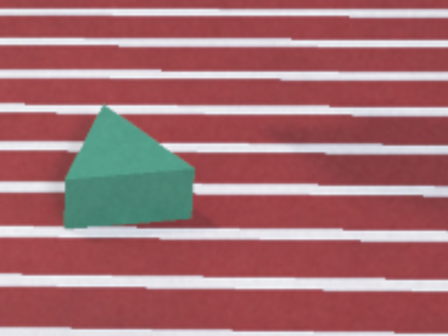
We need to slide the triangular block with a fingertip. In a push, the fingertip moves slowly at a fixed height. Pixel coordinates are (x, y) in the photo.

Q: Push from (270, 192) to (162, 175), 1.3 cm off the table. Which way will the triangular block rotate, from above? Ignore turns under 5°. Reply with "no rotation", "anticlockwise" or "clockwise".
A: clockwise
